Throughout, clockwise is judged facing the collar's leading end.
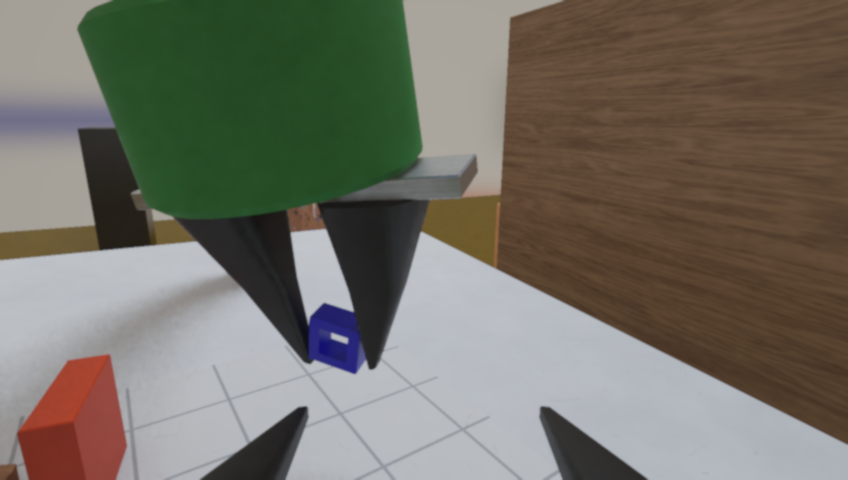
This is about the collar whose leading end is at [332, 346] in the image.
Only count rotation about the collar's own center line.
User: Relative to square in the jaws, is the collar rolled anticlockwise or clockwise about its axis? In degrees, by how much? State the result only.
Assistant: clockwise, 16°
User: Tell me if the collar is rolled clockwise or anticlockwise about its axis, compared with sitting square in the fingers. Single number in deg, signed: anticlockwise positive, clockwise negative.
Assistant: -16
